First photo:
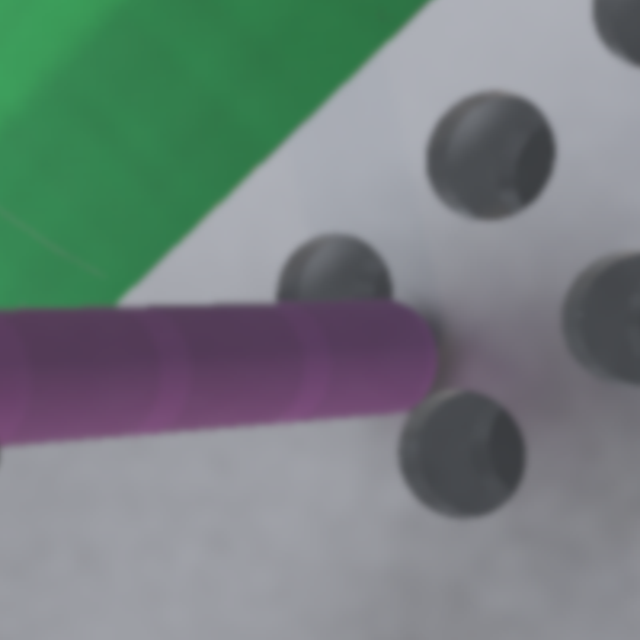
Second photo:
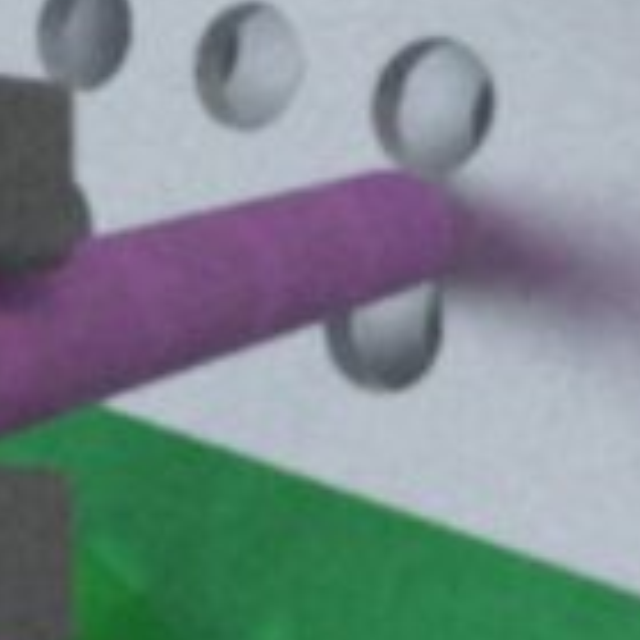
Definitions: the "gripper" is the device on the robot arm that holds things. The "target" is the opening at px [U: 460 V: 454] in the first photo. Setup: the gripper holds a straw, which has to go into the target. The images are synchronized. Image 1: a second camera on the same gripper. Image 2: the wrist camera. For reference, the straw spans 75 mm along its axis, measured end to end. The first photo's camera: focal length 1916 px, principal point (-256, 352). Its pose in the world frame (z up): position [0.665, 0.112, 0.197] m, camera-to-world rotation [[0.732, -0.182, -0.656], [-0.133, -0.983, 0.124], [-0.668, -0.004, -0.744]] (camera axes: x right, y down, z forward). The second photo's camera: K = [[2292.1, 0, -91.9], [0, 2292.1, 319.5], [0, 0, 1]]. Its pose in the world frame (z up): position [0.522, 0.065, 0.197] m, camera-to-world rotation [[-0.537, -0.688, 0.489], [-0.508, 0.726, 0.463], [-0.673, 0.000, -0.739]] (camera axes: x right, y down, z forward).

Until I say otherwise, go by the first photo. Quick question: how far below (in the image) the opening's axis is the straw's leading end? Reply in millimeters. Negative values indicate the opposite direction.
-8.7

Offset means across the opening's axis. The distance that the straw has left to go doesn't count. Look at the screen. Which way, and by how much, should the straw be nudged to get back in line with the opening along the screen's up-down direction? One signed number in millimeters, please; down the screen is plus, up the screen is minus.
+8.7 mm

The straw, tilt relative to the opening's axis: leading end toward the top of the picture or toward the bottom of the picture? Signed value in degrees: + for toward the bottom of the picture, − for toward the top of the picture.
-1

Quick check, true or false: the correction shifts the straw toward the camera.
True

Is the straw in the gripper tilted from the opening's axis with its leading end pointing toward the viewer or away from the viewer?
Toward
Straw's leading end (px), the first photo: (385, 357)
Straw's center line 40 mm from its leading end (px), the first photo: (60, 374)
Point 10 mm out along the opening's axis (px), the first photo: (412, 458)
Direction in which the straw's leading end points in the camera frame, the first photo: [0.81, -0.03, 0.59]
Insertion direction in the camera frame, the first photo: [0.67, 0.00, 0.74]
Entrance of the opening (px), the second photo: (431, 106)
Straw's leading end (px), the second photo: (389, 231)
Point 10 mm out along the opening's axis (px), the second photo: (365, 97)
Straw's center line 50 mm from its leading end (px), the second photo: (84, 321)
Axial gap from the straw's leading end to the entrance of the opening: 1.2 mm
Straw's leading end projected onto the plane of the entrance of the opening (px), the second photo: (397, 231)
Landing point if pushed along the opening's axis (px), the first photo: (391, 357)

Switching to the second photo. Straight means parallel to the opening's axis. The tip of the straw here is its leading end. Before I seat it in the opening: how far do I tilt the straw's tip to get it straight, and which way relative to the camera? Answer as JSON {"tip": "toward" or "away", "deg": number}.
{"tip": "toward", "deg": 10}

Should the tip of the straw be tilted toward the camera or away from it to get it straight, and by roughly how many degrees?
Toward the camera, 10°
